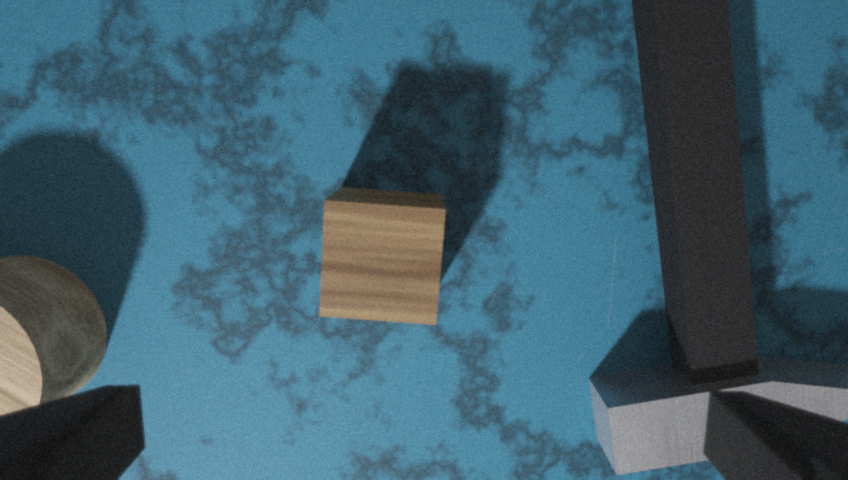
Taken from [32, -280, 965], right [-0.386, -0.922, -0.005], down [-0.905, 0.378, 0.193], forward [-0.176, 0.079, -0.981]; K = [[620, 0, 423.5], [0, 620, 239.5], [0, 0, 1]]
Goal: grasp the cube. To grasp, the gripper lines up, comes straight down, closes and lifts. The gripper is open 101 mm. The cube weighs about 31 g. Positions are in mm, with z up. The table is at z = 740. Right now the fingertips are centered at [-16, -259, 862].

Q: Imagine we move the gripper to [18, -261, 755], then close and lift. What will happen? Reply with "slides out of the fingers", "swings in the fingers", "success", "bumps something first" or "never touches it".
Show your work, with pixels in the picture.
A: Open fingertips: [243, 177] and [541, 179]
Their height above the table: 15 mm
Way in: clear.
The fingers overlap it by 22 mm from their tips.
They meet a corner or a slope.
That's too steep for friction to hold.
Answer: slides out of the fingers
